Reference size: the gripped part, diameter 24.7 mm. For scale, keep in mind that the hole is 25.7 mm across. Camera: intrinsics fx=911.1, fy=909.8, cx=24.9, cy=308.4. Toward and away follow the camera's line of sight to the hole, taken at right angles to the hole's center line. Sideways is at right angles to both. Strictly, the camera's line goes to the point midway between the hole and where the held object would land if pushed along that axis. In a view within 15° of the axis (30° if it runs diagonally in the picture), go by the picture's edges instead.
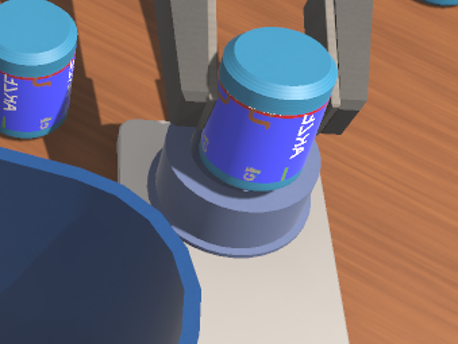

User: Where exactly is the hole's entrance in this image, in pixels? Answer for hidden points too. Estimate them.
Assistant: x=242, y=150

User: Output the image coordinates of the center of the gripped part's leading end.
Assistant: x=248, y=160

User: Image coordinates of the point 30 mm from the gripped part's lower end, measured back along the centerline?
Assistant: x=282, y=55

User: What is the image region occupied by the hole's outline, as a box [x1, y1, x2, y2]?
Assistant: [190, 112, 295, 191]

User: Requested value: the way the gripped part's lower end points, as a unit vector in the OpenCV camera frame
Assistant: [-0.05, 0.62, 0.78]

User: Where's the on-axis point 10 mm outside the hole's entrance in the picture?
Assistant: x=253, y=121

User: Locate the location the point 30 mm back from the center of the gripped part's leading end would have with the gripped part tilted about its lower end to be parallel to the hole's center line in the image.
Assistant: x=284, y=66

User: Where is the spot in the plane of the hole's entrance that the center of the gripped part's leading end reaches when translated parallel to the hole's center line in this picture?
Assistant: x=247, y=165

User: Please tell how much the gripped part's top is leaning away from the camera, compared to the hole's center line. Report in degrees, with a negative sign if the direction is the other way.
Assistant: 6

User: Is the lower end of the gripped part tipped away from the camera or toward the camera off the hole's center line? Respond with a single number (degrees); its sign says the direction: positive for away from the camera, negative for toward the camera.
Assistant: -6

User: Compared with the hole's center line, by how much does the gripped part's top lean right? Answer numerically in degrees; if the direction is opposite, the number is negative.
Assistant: -2

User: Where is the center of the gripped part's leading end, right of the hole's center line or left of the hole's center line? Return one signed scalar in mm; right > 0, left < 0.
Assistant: 2

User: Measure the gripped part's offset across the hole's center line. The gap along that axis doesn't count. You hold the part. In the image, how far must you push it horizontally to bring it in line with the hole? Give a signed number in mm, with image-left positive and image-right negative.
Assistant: +2 mm

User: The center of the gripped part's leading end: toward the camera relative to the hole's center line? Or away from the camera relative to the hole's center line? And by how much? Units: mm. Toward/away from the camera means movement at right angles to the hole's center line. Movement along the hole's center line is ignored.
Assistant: toward, 4 mm

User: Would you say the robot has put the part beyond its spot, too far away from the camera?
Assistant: No
